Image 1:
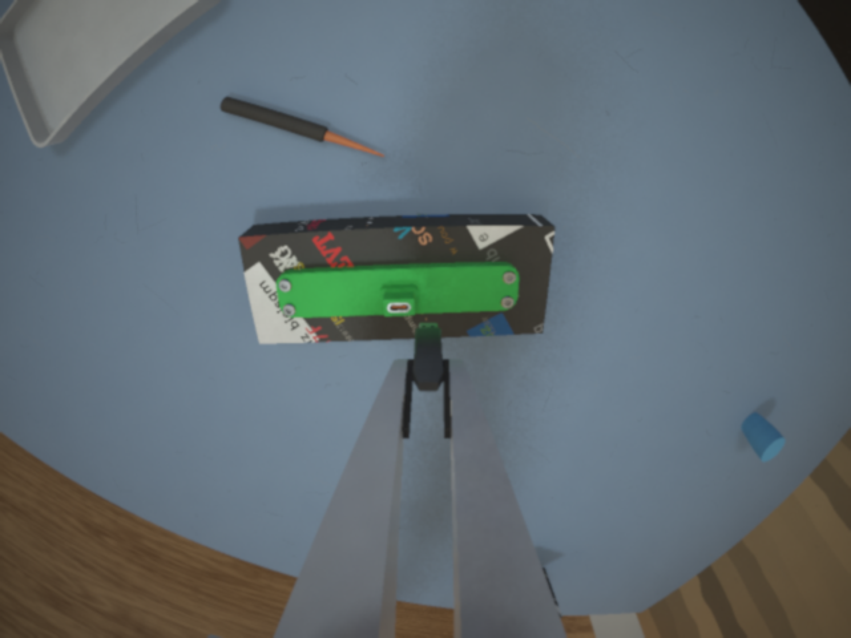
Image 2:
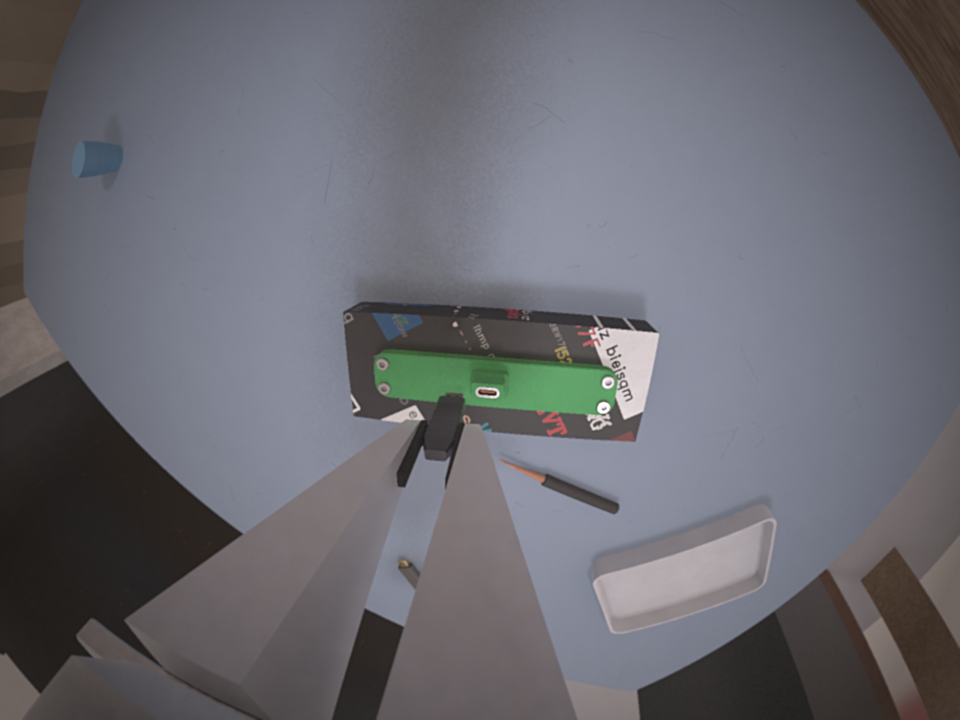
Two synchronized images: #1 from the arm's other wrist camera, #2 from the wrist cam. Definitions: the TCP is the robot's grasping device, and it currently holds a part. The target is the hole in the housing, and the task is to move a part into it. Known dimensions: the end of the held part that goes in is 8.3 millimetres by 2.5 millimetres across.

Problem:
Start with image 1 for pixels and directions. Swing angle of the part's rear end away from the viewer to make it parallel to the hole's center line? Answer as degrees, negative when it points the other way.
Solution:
0
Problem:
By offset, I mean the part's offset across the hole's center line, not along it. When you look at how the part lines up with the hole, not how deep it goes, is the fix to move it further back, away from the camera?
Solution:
No
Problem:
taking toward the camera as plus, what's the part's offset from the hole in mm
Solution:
-3.4 mm
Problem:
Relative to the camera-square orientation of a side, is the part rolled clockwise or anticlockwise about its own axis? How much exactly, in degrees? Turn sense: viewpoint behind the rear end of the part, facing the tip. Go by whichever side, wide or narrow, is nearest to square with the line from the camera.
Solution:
1° anticlockwise
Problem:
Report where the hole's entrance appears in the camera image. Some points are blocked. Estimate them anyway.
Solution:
(399, 307)
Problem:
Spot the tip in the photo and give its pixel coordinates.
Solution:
(428, 325)
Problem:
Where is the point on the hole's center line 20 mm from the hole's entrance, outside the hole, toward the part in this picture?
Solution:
(398, 329)
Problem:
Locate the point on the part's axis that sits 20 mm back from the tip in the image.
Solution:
(428, 349)
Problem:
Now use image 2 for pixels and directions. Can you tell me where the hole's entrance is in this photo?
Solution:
(487, 392)
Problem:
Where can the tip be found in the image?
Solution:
(454, 395)
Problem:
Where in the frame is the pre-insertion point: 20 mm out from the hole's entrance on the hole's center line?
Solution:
(481, 414)
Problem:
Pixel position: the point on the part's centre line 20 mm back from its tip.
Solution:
(447, 418)
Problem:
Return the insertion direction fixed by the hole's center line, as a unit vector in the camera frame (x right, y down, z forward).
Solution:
[0.13, -0.36, 0.92]
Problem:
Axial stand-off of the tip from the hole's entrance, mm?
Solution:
11.6 mm
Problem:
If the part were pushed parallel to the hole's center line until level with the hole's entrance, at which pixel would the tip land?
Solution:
(459, 383)
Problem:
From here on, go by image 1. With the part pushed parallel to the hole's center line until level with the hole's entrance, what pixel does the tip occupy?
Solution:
(426, 313)
